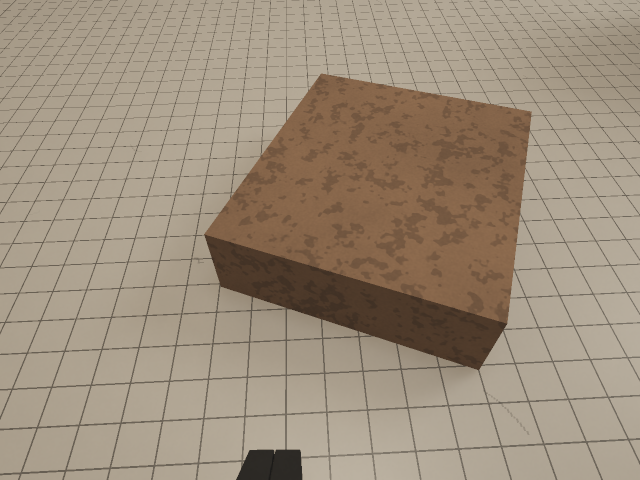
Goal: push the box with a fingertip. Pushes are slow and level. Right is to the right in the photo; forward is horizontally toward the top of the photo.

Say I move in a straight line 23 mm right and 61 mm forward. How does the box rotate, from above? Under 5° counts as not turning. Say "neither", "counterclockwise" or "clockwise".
neither
